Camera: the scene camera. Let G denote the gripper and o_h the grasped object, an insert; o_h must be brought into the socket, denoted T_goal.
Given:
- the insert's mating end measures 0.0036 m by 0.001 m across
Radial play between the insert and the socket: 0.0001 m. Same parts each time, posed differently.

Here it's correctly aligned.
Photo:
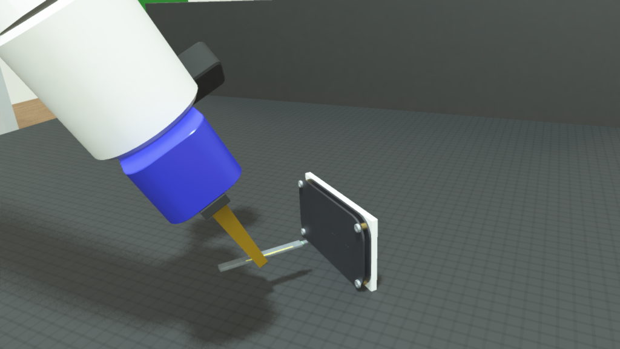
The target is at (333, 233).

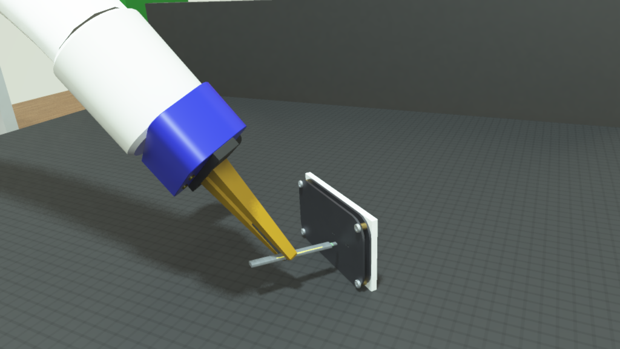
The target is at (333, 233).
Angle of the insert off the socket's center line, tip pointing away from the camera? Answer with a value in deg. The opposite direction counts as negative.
-0.3

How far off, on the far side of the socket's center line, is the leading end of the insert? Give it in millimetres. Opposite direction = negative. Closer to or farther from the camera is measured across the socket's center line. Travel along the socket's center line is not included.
-4.1

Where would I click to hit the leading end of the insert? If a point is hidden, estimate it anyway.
(336, 243)

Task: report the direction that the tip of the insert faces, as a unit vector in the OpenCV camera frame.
[0.90, -0.16, 0.39]

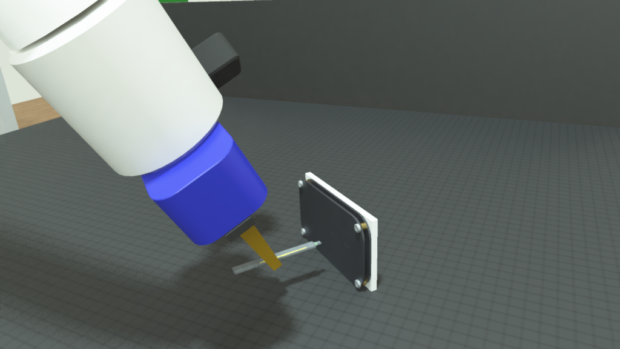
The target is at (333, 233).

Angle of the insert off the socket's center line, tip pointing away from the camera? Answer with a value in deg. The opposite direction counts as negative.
-0.6

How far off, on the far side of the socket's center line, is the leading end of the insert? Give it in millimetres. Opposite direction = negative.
-4.1

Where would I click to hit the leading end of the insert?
(320, 242)

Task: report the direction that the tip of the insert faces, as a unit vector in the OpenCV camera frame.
[0.89, -0.23, 0.40]

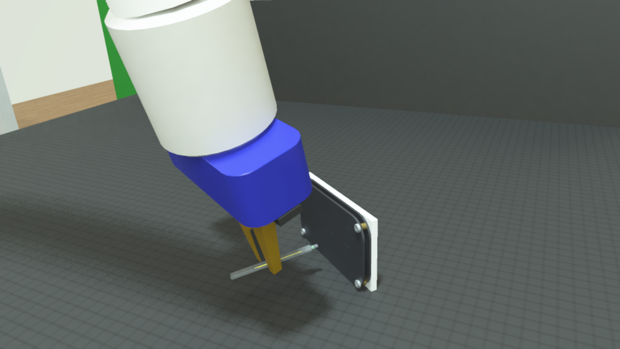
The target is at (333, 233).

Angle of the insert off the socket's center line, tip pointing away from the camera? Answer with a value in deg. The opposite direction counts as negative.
-17.2

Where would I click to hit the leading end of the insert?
(317, 245)

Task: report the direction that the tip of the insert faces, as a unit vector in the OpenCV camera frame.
[0.94, -0.32, 0.13]

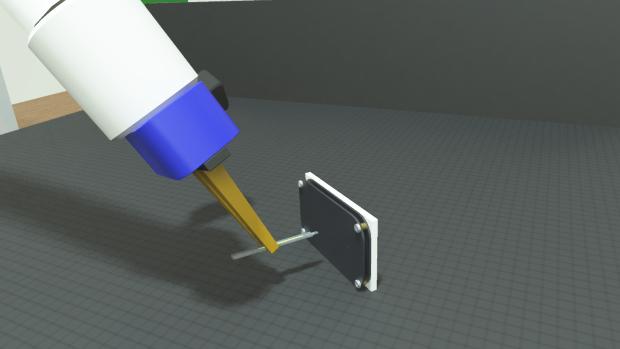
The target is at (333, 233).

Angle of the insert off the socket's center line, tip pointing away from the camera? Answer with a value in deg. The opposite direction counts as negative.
-0.4

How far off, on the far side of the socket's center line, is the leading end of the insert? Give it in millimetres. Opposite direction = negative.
4.5

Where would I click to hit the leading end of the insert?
(317, 232)

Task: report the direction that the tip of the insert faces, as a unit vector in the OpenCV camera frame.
[0.89, -0.21, 0.40]

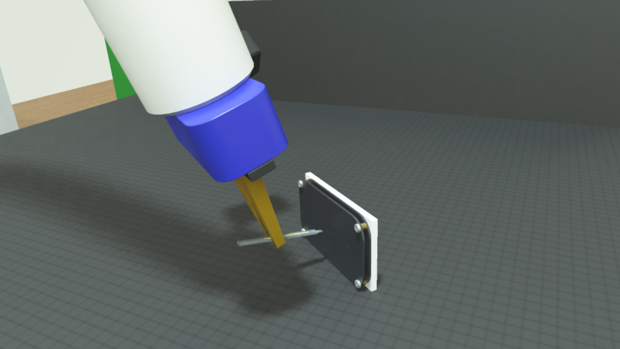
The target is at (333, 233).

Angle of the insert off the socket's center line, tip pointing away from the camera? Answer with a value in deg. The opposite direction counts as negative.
5.6

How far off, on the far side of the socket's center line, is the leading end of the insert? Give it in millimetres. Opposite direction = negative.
7.6

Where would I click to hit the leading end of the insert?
(321, 230)

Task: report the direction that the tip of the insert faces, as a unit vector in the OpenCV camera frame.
[0.88, -0.08, 0.48]

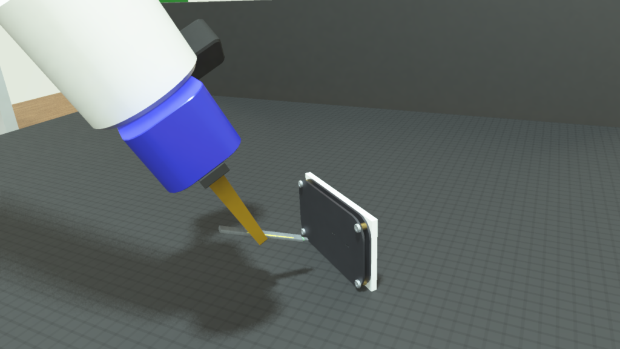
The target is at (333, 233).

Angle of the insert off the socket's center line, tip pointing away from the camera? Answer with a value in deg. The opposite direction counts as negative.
7.7

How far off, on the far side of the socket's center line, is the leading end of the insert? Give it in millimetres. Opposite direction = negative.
-0.5

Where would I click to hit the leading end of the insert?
(307, 239)

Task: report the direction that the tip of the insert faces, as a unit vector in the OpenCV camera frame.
[0.88, 0.16, 0.45]

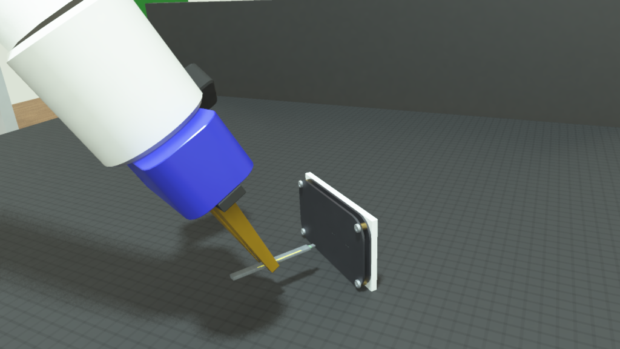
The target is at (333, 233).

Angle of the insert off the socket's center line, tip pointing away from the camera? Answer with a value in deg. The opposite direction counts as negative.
4.6

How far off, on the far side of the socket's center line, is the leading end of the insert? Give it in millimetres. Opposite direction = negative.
2.6

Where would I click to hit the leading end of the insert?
(314, 245)

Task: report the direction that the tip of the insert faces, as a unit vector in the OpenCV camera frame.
[0.84, -0.25, 0.49]
